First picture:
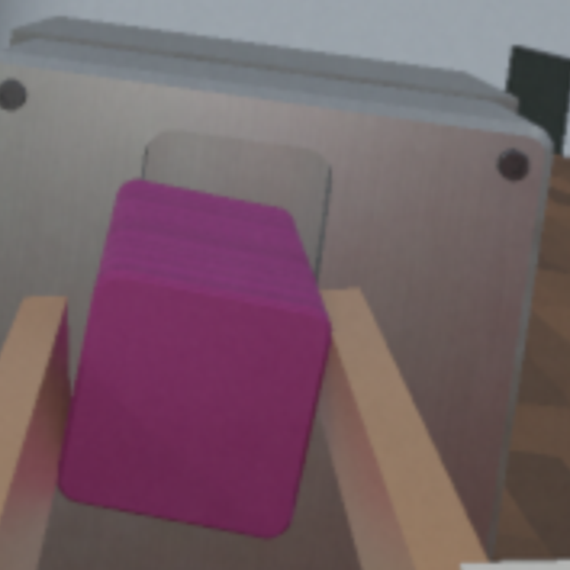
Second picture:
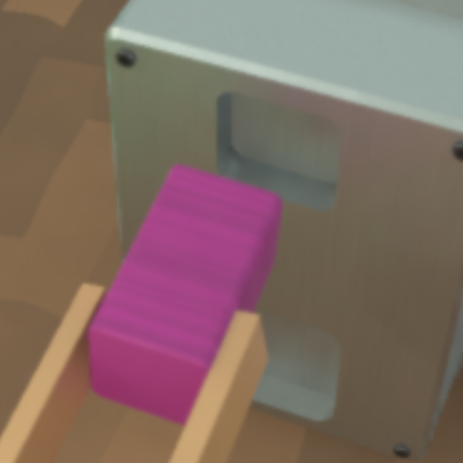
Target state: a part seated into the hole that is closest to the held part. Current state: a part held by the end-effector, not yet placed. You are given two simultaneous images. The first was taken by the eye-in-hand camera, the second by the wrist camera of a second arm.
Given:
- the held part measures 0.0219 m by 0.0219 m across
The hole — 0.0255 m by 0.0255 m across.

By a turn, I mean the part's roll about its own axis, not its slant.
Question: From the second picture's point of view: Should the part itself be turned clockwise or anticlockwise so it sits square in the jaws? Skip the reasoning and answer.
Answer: Anticlockwise
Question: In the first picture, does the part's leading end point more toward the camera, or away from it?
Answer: Away
